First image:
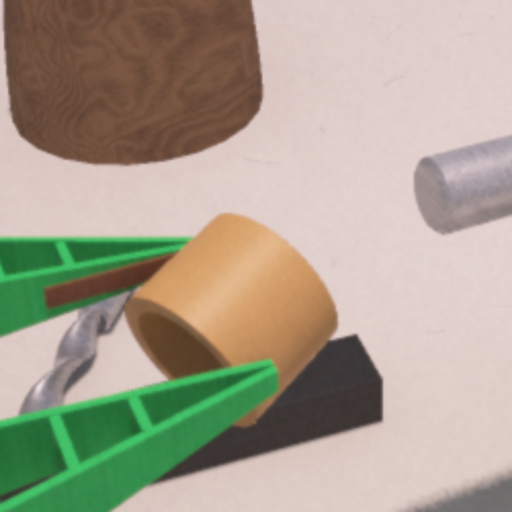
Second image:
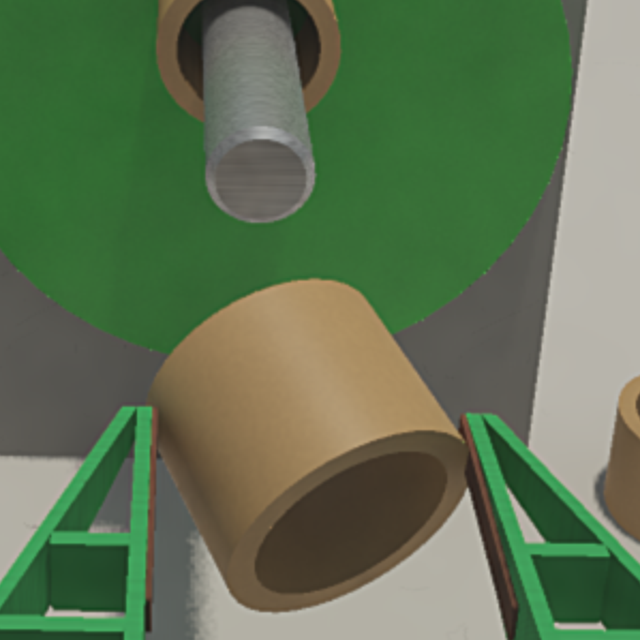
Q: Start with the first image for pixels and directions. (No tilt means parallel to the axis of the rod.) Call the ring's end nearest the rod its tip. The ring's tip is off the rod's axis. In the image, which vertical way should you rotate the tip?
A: Down
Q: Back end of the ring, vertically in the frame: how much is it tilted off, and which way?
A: 27°, down
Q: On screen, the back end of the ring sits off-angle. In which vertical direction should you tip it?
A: Up
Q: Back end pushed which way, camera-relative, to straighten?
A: Away from the camera.
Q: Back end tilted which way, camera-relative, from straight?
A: Toward the camera.
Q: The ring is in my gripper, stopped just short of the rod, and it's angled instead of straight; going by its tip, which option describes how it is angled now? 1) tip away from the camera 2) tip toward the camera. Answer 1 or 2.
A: 1
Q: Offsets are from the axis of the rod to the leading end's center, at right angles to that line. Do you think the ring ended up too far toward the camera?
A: No
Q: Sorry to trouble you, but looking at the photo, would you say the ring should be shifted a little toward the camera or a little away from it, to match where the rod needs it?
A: toward
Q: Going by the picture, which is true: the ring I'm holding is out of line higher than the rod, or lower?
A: lower
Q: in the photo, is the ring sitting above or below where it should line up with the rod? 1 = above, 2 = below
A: 2
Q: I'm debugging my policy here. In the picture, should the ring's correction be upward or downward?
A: Upward
